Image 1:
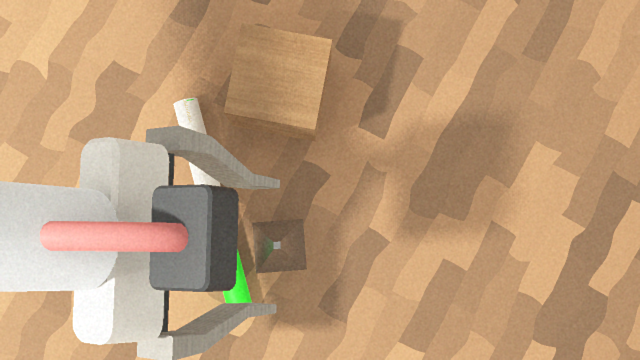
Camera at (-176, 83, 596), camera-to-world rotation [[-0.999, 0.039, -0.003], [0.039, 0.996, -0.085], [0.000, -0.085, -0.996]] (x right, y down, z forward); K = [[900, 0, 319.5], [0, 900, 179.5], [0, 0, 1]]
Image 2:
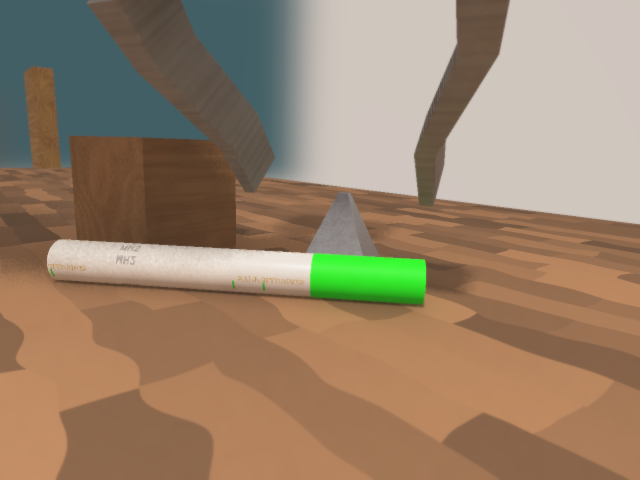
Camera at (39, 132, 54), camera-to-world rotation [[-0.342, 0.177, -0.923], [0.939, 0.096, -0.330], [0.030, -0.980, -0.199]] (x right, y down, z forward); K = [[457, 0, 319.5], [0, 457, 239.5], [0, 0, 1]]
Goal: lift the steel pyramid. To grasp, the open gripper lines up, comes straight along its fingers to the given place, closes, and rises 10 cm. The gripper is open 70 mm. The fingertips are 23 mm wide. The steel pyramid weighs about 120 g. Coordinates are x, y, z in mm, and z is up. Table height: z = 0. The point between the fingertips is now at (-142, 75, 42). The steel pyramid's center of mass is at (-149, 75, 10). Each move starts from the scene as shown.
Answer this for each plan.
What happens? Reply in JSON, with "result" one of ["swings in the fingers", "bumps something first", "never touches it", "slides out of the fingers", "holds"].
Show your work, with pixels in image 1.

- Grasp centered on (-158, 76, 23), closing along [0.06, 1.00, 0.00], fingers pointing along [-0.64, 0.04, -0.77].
Open fingertips: (289, 302) and (292, 191)
Their height above the table: 23 mm
Way in: clear.
The fingers overlap it by 17 mm from their tips.
Width at the pads: 20 mm
Once gripped, the pads press on it about 25° from head-on.
Weight: about 120 g
Center of mass: (278, 245)
The pads can hold that.
Answer: {"result": "holds"}

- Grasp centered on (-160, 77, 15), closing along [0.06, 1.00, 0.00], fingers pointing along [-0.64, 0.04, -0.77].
Open fingertips: (294, 303) and (297, 194)
Their height above the table: 15 mm
Way in: clear.
The fingers overlap it by 24 mm from their tips.
Width at the pads: 26 mm
Once gripped, the pads press on it about 25° from head-on.
Weight: about 120 g
Center of mass: (278, 245)
The pads can hold that.
Answer: {"result": "holds"}

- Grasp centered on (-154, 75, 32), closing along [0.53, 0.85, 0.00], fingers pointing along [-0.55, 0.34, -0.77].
Open fingertips: (256, 294) and (311, 196)
Their height above the table: 32 mm
Way in: clear.
The fingers overlap it by 7 mm from their tips.
They meet a corner or a slope.
That's too steep for friction to hold.
Answer: {"result": "slides out of the fingers"}
